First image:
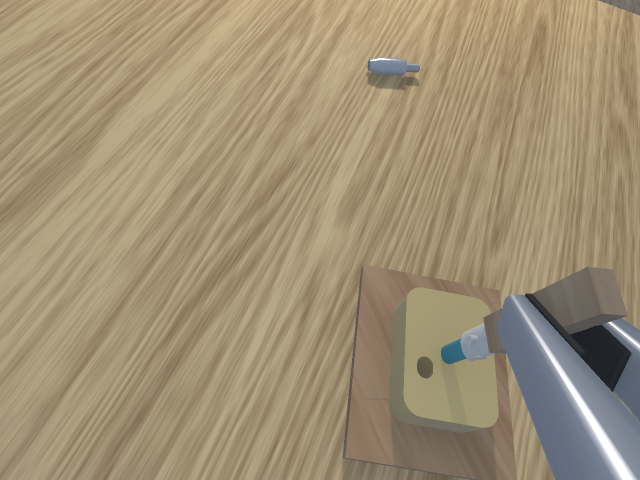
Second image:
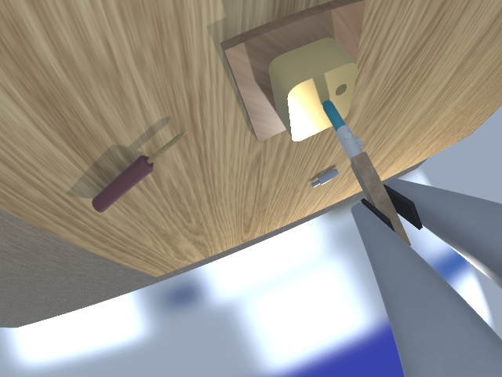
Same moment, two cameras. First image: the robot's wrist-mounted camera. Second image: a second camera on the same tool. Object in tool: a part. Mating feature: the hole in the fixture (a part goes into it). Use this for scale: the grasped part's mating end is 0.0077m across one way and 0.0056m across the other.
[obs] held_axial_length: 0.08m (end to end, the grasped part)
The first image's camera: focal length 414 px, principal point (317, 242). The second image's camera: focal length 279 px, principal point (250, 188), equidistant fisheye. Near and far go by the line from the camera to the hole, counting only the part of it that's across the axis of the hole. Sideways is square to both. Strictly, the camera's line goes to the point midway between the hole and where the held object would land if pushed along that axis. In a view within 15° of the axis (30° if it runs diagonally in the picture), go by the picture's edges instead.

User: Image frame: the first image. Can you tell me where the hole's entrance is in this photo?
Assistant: (425, 367)

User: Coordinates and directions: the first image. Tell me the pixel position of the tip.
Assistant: (446, 355)

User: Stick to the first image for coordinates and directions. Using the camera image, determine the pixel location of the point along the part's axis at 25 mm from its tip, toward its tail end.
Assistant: (480, 341)

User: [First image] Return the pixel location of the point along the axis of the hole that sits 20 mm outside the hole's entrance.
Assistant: (445, 354)

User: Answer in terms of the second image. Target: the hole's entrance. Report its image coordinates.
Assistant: (341, 89)

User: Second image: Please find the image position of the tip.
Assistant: (326, 103)

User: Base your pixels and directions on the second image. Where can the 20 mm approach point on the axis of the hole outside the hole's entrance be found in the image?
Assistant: (363, 119)

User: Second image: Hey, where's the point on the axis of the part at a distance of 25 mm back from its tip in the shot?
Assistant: (348, 142)

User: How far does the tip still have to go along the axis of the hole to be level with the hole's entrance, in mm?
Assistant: 0.4 mm

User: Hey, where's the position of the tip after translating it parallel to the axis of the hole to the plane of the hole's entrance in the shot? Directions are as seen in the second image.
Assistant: (326, 103)

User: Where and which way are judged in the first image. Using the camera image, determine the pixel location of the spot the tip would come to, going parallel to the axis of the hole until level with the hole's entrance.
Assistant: (445, 355)

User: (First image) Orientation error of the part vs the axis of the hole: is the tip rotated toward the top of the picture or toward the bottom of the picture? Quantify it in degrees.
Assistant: 3.0° up

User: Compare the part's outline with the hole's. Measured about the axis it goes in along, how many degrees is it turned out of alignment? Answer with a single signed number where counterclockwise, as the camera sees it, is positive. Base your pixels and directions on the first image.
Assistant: +7.9 degrees

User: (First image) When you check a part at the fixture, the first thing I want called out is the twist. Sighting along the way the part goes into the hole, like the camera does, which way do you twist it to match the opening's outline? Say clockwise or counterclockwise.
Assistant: clockwise

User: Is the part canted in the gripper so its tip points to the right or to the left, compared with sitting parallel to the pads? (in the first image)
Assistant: Left

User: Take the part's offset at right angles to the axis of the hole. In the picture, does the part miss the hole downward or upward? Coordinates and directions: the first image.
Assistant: It misses upward in the picture.

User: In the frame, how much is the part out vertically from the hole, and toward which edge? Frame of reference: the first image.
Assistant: 5.0 mm, toward the top edge

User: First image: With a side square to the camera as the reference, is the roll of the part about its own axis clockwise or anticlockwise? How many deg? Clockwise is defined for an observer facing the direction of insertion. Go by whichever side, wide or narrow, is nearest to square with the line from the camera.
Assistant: 21.7° clockwise

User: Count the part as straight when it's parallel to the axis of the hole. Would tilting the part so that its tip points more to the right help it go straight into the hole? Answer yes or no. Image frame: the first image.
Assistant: yes
